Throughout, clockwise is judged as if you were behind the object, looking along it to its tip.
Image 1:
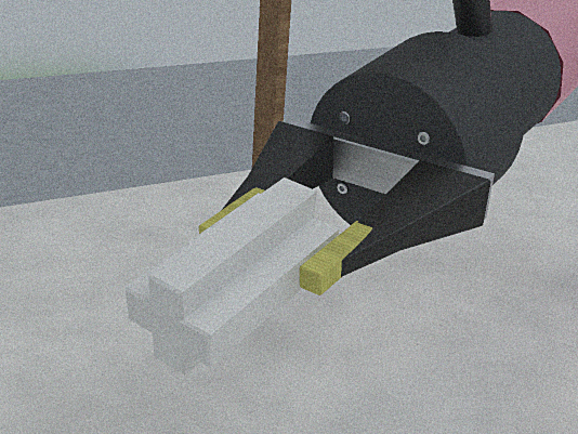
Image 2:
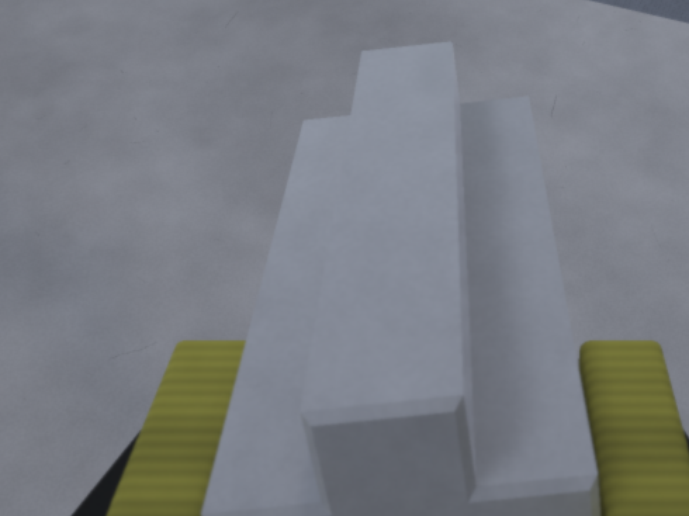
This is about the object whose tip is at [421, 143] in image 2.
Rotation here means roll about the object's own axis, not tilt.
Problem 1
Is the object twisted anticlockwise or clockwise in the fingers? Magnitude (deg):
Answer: anticlockwise, 6°
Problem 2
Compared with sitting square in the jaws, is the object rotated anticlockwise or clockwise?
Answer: anticlockwise
